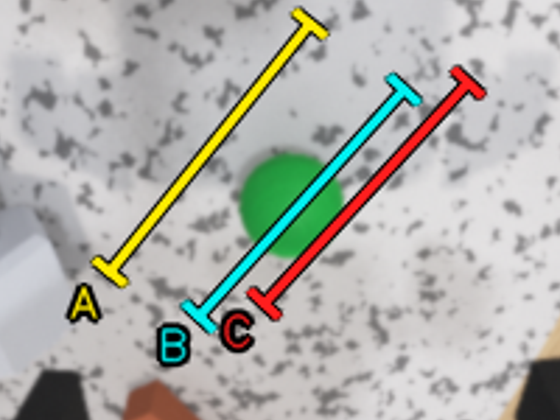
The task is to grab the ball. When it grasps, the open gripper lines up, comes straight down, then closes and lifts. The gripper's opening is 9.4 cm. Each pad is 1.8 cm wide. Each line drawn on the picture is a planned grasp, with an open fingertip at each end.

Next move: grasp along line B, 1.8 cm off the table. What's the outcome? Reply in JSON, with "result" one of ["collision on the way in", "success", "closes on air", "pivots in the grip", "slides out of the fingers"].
{"result": "success"}
